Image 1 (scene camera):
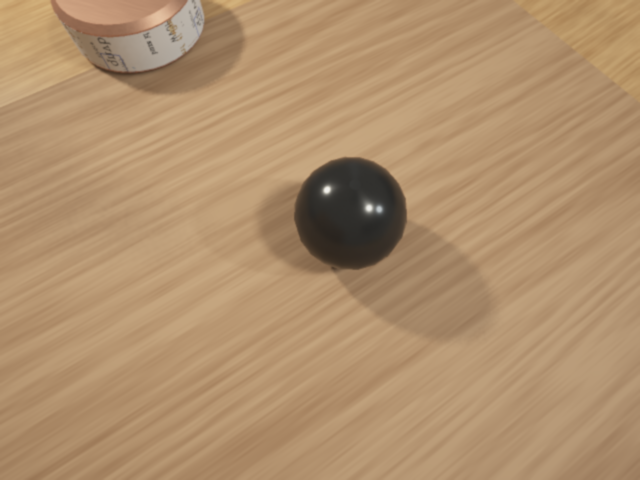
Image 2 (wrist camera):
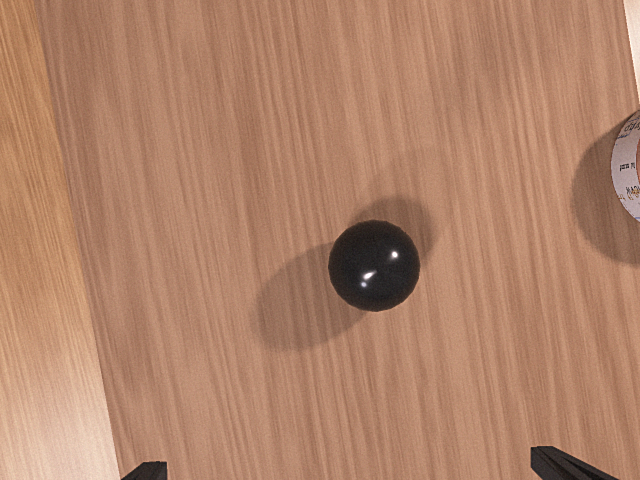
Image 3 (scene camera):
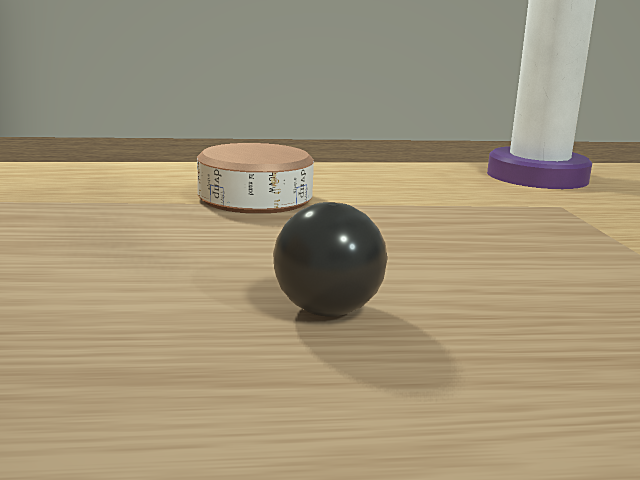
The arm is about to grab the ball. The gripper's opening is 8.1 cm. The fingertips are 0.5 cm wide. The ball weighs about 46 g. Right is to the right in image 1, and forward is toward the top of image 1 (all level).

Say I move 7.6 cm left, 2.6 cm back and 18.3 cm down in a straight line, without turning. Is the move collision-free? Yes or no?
Yes
